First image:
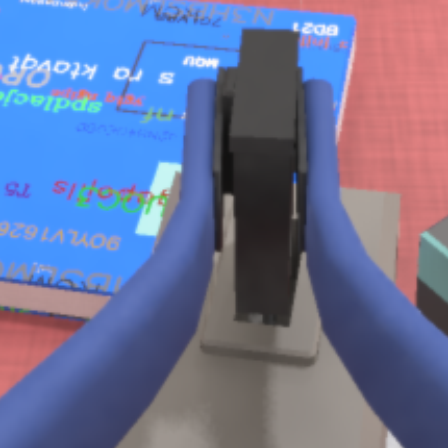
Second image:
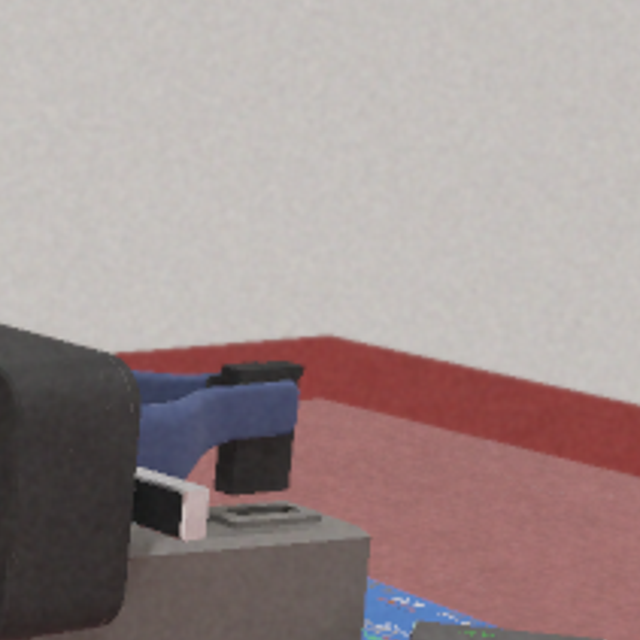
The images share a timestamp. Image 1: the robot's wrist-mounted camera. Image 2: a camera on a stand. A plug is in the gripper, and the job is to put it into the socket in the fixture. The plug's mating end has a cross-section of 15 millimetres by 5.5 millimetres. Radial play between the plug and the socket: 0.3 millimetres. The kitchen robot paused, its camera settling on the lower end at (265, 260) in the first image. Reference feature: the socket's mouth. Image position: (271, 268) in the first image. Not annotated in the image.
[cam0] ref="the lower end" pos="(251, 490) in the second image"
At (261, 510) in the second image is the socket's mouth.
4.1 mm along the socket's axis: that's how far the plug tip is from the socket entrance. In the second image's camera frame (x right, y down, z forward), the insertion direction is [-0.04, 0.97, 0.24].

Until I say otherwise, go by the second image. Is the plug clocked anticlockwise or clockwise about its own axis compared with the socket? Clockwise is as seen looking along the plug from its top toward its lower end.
Anticlockwise
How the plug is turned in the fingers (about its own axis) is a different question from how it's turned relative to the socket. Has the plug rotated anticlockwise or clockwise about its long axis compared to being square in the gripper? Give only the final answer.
Clockwise
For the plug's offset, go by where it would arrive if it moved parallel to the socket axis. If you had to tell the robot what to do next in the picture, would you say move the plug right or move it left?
I'd say move it right.
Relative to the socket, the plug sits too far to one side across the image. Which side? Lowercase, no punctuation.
left
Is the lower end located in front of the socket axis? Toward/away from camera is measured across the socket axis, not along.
Yes
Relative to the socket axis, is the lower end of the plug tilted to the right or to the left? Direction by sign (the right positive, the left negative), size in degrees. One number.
-1
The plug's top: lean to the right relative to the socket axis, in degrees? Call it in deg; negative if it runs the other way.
1
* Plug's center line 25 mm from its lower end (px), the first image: (266, 82)
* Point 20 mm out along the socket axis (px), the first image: (269, 134)
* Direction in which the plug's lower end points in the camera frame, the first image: [0.01, 0.85, 0.52]
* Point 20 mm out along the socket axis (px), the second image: (269, 411)
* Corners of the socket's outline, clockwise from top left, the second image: (220, 509), (283, 504), (302, 510), (238, 515)
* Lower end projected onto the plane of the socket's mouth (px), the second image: (249, 510)
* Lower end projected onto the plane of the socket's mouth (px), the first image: (266, 287)
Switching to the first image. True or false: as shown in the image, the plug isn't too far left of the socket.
False
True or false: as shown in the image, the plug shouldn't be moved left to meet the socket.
True
